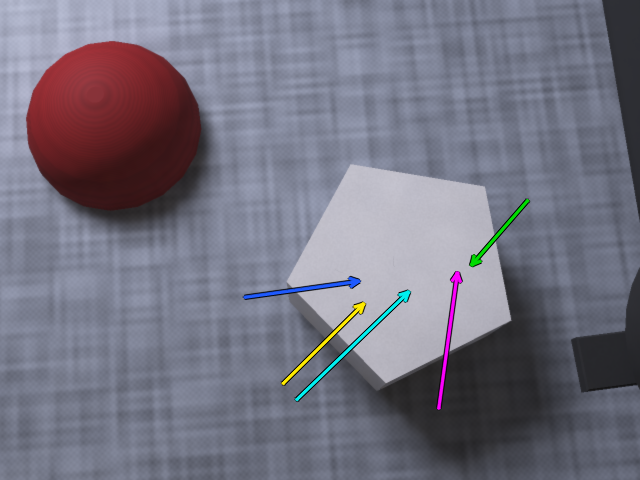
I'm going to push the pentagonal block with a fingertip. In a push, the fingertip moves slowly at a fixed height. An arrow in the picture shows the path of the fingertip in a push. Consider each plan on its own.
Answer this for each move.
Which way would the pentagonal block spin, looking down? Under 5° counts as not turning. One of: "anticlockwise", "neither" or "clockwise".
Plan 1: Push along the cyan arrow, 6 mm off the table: anticlockwise
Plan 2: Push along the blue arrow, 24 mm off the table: neither
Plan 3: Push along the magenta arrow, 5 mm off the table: anticlockwise
